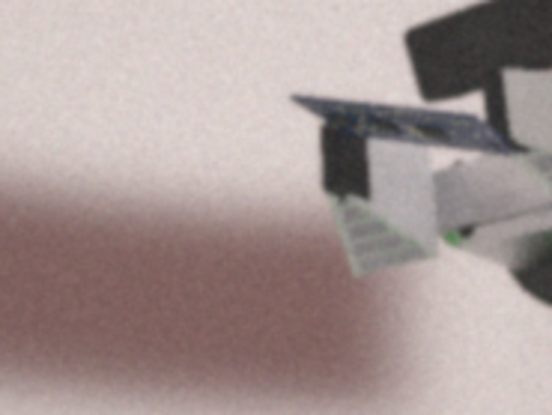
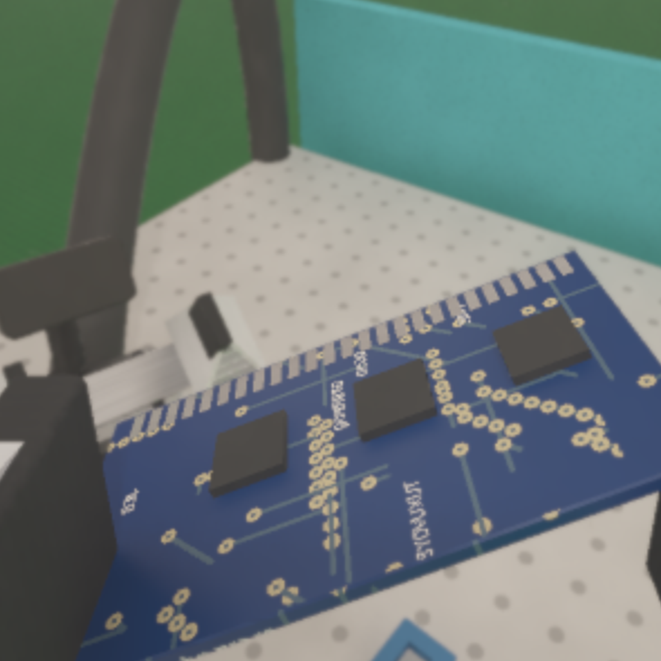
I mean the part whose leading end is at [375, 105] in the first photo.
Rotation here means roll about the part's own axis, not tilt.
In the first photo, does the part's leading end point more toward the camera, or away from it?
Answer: Toward
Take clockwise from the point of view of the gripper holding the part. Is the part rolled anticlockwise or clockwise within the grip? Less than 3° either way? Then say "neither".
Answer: Anticlockwise
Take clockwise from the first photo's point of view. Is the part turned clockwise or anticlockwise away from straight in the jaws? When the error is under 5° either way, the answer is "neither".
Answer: Clockwise
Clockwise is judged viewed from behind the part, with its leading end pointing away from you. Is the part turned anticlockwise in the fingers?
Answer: Yes
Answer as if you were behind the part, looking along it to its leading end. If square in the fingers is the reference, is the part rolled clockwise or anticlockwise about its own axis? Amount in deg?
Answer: 21° anticlockwise
